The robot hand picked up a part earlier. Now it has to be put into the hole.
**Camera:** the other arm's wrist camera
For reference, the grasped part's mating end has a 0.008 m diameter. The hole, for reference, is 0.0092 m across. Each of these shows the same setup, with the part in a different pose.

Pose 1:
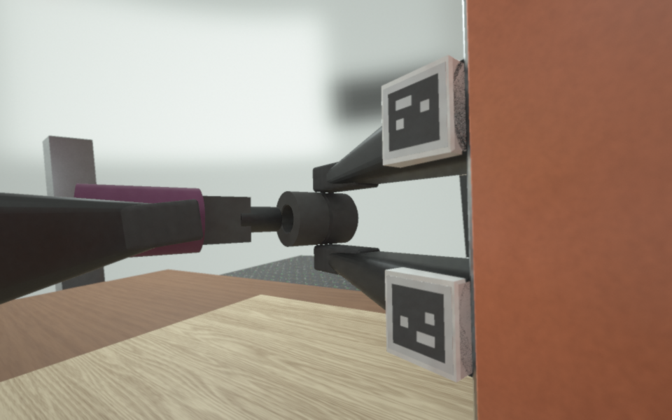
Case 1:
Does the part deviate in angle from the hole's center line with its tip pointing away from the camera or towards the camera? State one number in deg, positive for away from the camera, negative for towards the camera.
0.0
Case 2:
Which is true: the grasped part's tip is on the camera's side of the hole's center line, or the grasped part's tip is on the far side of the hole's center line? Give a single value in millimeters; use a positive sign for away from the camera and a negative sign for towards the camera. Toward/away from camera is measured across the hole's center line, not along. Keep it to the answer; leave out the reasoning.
0
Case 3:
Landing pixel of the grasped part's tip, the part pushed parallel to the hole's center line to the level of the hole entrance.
(286, 219)

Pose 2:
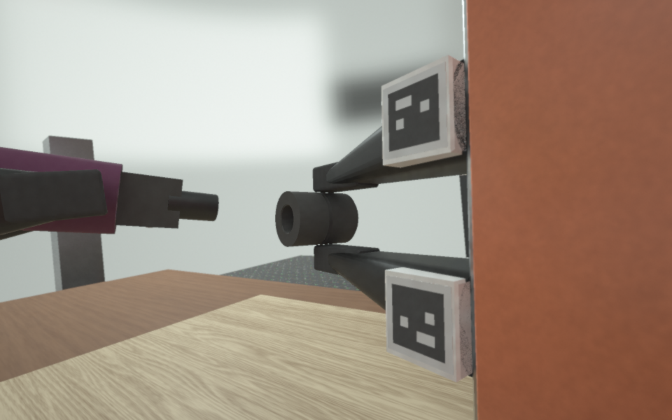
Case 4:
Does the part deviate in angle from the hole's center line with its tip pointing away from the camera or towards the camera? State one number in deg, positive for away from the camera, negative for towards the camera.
-2.3
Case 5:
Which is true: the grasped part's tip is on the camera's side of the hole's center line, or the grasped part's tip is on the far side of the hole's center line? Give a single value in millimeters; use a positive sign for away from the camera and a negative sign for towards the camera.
3
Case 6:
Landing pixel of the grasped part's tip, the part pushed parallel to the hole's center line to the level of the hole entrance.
(282, 208)

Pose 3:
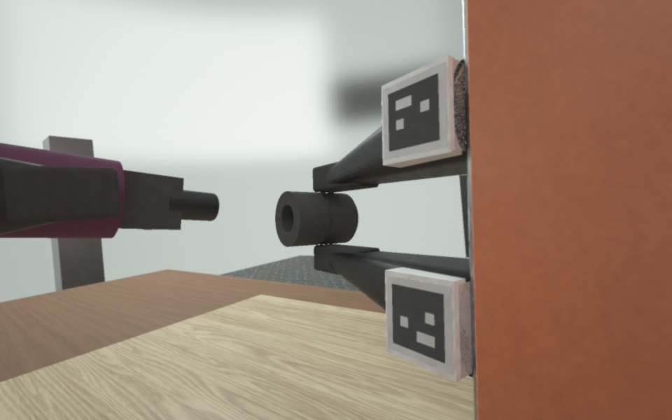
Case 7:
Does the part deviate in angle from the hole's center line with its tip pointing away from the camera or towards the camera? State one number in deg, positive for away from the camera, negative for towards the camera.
11.9
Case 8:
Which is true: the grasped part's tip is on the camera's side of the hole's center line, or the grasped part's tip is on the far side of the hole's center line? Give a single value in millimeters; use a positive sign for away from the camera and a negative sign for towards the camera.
0
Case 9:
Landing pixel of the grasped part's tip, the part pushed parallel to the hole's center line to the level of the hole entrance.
(286, 207)

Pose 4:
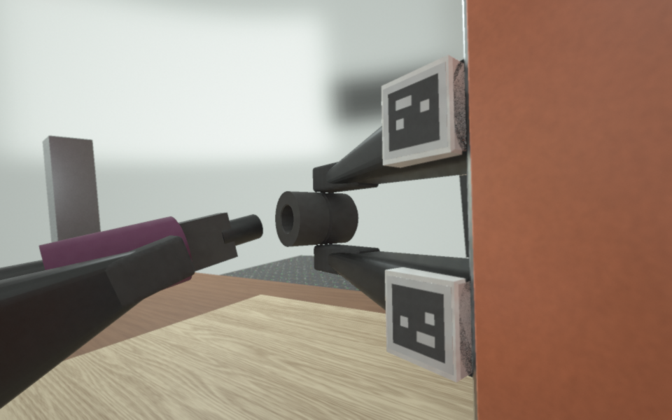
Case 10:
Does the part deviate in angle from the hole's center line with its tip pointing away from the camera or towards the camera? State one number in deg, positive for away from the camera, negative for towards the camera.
7.5
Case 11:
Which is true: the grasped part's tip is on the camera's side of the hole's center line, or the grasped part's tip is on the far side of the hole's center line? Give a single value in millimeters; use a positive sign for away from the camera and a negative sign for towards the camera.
3
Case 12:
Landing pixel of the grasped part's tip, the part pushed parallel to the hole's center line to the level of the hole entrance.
(282, 225)
